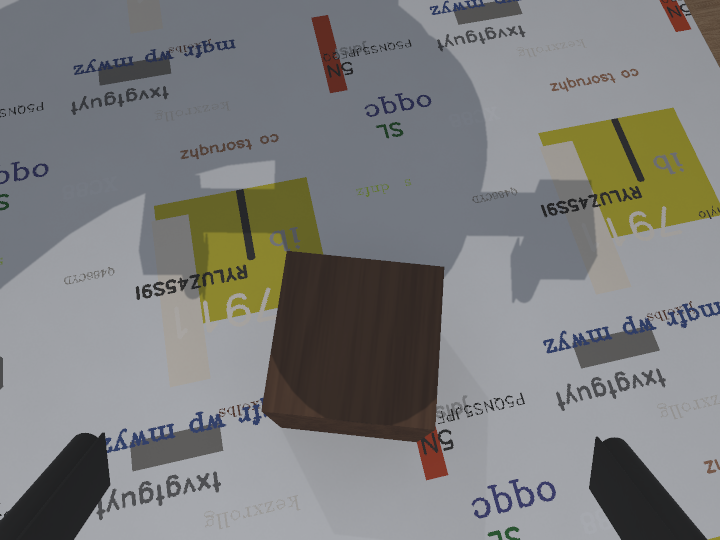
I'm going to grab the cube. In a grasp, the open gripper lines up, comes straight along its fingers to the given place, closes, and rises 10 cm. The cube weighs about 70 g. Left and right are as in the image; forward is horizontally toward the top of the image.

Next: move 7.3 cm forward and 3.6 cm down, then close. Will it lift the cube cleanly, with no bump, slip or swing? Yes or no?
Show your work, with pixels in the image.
Open fingertips: (185, 228) and (519, 232)
Their height above the table: 4.2 cm
Way in: clear.
The fingers overlap it by 1.2 cm from their tips.
They meet a corner or a slope.
That's too steep for friction to hold.
Answer: No
